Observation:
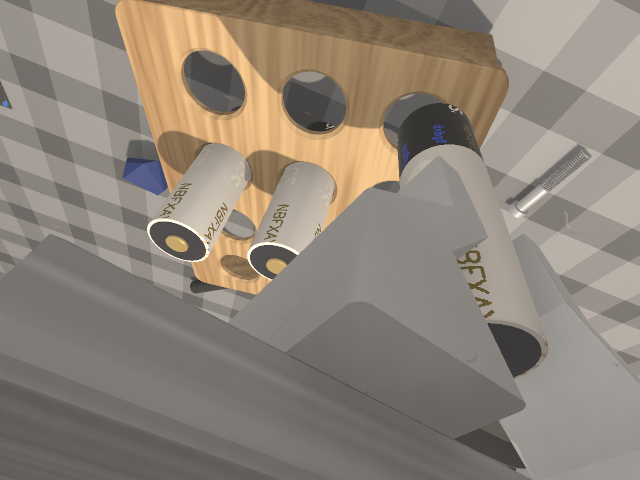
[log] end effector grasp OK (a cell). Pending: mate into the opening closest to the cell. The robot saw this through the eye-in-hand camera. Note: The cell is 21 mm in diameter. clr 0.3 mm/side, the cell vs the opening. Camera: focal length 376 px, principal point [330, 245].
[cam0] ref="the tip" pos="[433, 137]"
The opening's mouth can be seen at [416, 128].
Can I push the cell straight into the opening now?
Not yet. Swing the cell's tail end 6.5° left and 3.3° to the far side, pivoting on its tip. Shift the cell 5.2 mm left and 3.0 mm to the far side. Then push it straight in.
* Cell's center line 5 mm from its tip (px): [435, 146]
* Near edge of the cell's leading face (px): [436, 102]
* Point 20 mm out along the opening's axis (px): [412, 166]
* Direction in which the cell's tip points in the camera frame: [0.09, -0.70, 0.70]
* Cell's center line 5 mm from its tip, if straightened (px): [433, 147]
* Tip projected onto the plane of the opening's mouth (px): [434, 119]
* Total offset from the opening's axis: 6.0 mm
